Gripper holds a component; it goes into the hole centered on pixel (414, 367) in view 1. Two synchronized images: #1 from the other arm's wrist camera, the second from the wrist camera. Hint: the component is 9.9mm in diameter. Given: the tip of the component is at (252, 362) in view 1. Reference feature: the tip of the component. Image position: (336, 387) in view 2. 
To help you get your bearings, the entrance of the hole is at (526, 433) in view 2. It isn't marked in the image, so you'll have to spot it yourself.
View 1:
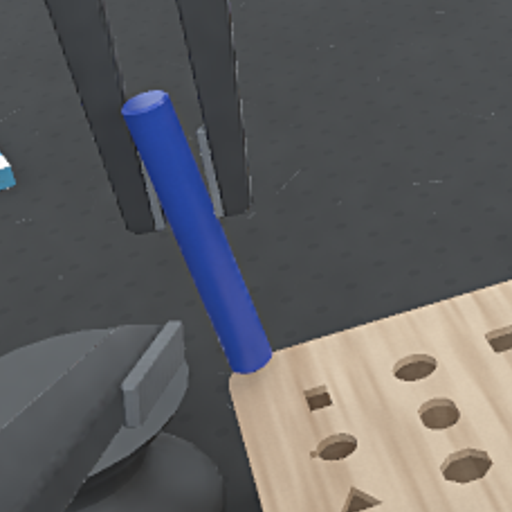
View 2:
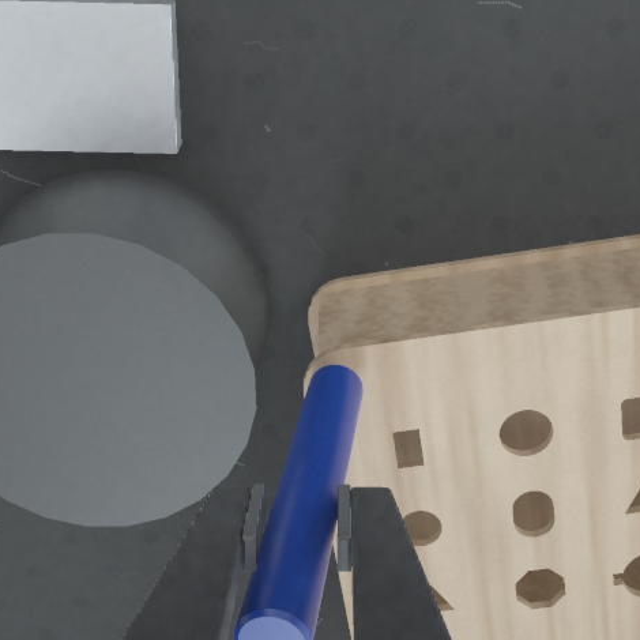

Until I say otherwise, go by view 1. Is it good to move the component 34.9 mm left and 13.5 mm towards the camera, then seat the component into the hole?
No. That move goes the wrong way. Tilt the component's back end 7° right, pivoting on its tip. Shift the component 34.9 mm right and 13.5 mm towards the camera. Then slide it straight in.

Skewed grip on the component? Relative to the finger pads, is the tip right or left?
Right
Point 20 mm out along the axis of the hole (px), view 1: (400, 292)
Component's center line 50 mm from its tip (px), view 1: (174, 173)
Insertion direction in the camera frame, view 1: [0.12, 0.89, 0.45]
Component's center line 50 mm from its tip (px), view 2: (293, 557)
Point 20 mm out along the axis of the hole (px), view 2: (544, 493)
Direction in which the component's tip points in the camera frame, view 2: [0.12, -0.44, 0.89]
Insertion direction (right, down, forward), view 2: [0.00, -0.45, 0.89]
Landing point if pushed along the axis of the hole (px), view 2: (336, 379)
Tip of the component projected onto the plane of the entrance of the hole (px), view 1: (255, 372)

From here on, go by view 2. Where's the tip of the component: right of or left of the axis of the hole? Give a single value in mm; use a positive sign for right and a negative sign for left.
-33.1

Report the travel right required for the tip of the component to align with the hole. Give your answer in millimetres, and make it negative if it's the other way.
33.1
